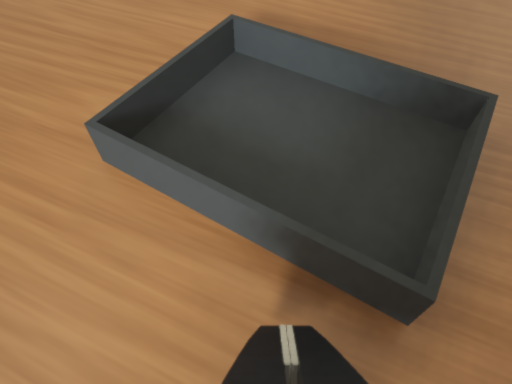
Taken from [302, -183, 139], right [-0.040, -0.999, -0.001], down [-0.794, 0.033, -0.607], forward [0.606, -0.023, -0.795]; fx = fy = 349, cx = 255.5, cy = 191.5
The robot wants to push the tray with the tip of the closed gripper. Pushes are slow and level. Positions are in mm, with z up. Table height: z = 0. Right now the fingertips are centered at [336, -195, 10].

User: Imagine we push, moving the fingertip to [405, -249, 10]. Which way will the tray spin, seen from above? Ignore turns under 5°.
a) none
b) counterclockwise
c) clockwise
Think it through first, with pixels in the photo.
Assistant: The push goes from [285, 335] to [386, 181].
In the photo, it goes mostly up.
The center of mass is at [295, 136].
The push's line passes right of the center of mass.
Pushing up, right of the center of mass, turns it counterclockwise.
Answer: b

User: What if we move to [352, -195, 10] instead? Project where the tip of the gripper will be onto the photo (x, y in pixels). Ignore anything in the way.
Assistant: [281, 292]
